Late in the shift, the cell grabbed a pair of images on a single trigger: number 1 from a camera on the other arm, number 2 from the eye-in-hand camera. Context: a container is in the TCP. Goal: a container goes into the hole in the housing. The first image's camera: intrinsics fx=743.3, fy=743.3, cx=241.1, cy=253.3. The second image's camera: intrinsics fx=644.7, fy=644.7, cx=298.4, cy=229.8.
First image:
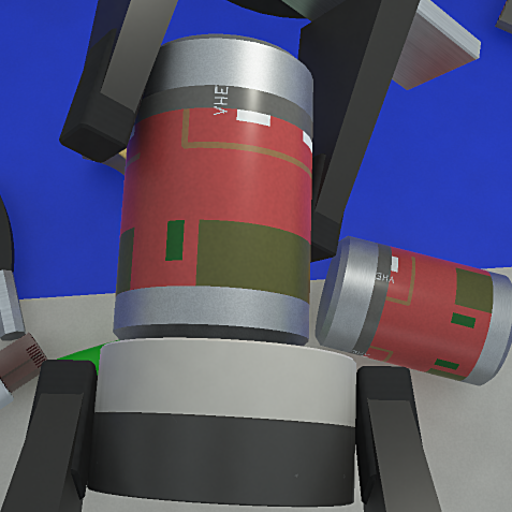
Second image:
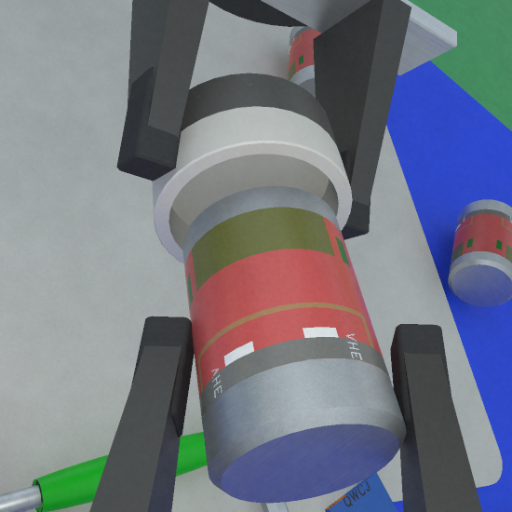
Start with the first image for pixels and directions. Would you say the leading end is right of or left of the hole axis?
left
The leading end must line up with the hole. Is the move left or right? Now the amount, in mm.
3.4 mm right
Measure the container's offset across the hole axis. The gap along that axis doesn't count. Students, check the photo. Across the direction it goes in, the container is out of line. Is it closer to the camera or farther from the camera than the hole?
Farther
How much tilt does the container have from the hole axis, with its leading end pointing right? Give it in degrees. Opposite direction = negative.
1.0
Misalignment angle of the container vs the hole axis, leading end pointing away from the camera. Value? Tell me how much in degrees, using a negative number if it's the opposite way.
1.3
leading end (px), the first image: (210, 348)
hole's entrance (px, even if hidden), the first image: (228, 356)
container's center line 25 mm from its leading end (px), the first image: (216, 219)
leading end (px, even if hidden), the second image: (260, 236)
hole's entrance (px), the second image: (255, 217)
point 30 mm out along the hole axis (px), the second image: (275, 326)
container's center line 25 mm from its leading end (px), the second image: (280, 324)
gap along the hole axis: 1.8 mm
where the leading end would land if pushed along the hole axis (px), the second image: (259, 230)
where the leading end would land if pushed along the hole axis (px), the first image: (210, 357)
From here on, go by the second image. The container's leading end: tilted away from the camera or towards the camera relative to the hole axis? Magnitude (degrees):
0.4° away
